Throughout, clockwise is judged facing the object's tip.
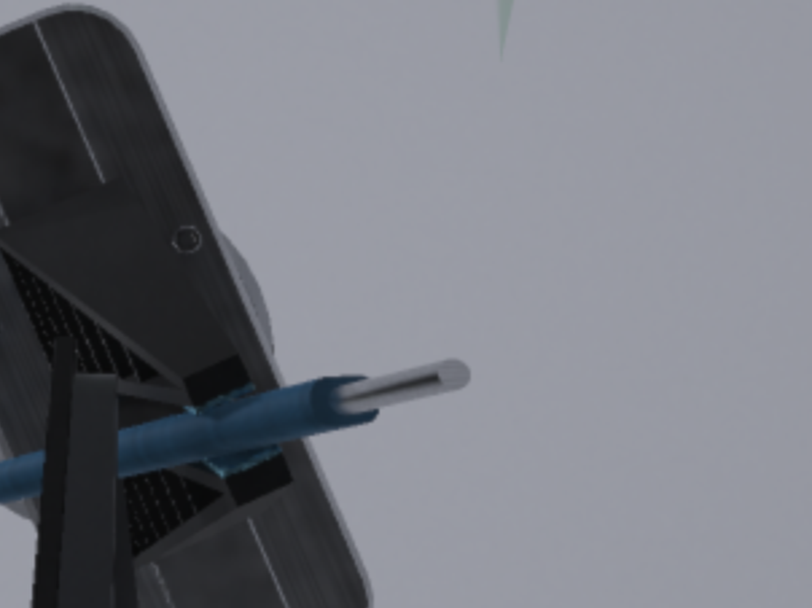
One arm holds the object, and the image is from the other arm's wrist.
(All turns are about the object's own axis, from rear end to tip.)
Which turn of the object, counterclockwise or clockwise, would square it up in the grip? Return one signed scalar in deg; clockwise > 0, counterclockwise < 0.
-19.4
